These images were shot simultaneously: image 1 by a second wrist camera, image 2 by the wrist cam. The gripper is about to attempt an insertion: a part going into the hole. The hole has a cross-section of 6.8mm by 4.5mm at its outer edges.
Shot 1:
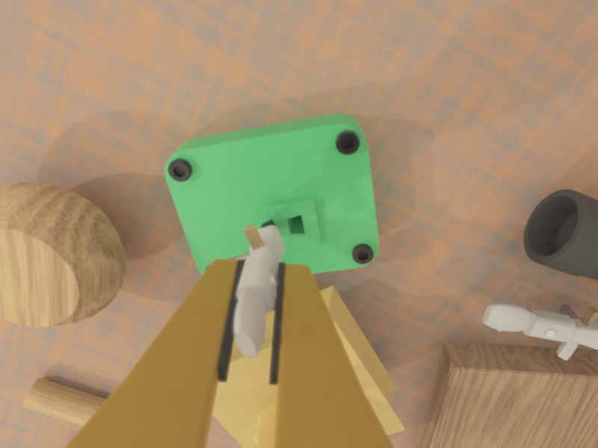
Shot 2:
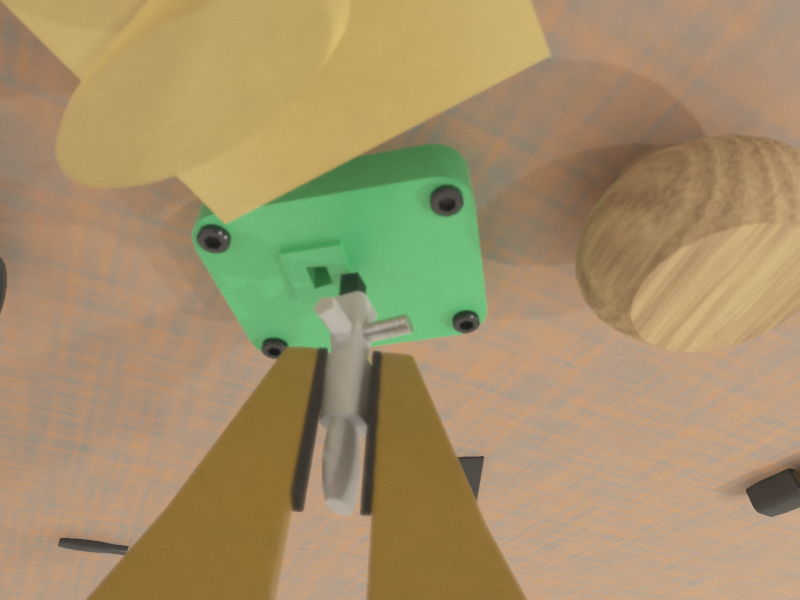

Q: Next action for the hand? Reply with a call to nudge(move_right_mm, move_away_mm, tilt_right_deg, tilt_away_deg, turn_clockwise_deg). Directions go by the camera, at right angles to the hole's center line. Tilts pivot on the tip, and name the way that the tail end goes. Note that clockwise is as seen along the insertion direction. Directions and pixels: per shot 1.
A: nudge(7.5, -1.5, 0, 1, 10)
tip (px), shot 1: [270, 228]
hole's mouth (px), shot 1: [296, 225]
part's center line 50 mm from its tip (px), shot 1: [246, 343]
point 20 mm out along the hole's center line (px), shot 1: [292, 260]
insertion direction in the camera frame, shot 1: [0.04, -0.46, 0.89]
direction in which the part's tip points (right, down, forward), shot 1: [0.03, -0.45, 0.89]
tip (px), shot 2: [354, 280]
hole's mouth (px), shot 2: [320, 276]
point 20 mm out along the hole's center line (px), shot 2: [311, 346]
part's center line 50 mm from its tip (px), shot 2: [339, 504]
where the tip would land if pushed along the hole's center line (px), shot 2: [354, 275]
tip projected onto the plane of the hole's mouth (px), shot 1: [270, 225]
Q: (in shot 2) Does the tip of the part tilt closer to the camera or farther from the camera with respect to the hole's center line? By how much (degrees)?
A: closer, 1.2 degrees
